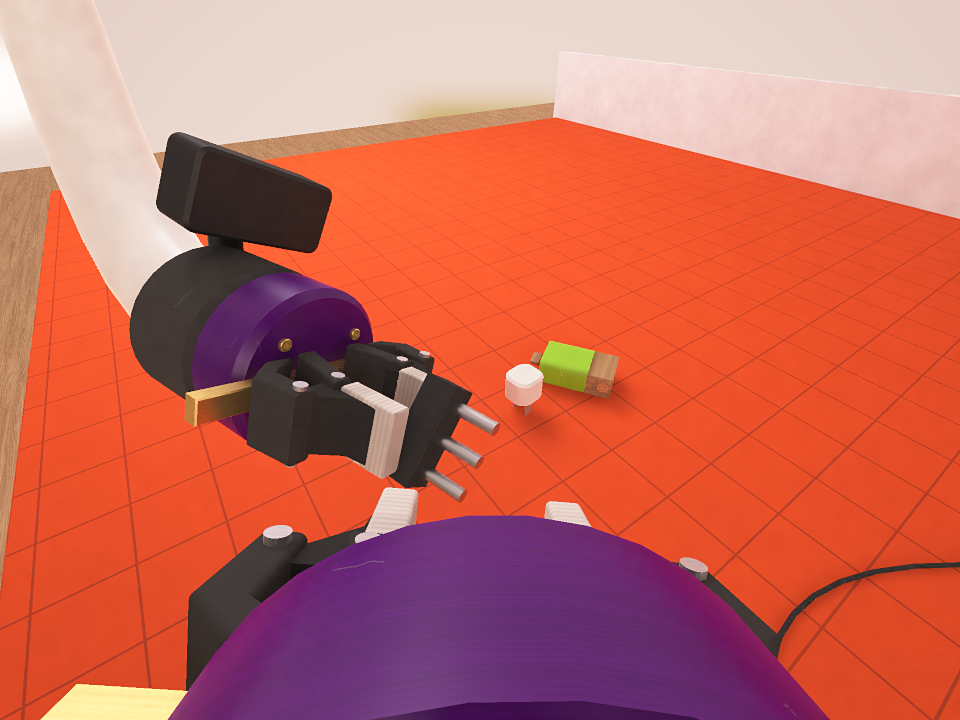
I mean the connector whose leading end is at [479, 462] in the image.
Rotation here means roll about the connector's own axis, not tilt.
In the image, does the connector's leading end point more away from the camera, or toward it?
toward
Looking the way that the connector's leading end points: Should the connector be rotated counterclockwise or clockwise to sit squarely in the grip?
clockwise
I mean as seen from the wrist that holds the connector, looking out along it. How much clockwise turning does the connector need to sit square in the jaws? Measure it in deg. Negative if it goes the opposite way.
22
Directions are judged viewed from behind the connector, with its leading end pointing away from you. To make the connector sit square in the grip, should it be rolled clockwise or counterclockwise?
clockwise
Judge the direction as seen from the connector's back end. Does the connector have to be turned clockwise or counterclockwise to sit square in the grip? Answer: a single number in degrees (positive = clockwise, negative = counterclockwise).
22
